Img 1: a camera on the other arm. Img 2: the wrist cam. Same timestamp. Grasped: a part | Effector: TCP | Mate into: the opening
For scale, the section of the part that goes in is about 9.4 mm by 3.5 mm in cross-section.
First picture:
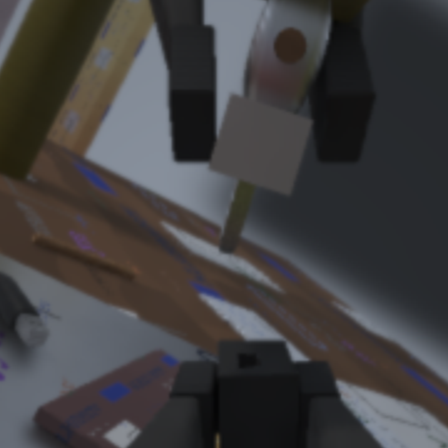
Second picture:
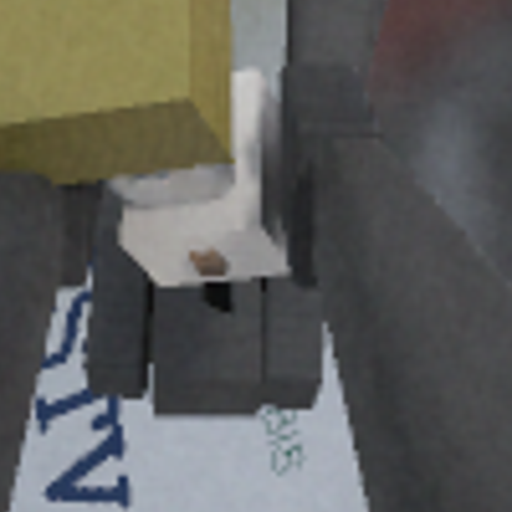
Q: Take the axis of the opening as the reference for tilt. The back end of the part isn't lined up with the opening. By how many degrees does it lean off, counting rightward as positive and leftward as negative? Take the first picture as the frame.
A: +17°
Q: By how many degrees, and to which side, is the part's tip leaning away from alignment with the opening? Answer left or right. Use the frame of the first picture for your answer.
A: 17 degrees, left
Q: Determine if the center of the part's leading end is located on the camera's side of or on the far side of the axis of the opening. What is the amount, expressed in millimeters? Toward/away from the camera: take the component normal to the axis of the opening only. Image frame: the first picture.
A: far side, 3 mm
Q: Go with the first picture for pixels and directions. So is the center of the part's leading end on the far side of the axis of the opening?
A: yes
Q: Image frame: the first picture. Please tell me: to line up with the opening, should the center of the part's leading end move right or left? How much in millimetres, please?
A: right, 4 mm
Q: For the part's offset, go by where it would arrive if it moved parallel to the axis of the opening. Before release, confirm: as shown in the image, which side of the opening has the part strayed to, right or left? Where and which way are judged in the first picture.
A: Left
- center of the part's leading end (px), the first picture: (225, 251)
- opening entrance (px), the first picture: (248, 359)
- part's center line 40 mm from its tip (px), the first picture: (288, 43)
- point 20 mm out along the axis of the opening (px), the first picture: (248, 260)
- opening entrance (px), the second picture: (218, 278)
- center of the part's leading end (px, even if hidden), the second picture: (257, 243)
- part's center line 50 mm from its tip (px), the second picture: (117, 56)
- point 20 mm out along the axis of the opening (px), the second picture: (221, 223)
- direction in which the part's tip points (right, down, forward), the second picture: [0.28, 0.51, 0.82]
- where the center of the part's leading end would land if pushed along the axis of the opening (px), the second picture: (250, 300)
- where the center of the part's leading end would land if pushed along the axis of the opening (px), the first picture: (226, 355)
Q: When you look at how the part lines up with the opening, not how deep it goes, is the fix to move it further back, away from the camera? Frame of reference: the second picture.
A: Yes
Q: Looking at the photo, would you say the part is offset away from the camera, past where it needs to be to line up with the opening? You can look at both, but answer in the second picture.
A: No
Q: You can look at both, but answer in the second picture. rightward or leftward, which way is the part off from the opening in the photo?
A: rightward
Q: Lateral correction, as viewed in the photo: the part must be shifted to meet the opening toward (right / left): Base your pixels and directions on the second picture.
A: Left
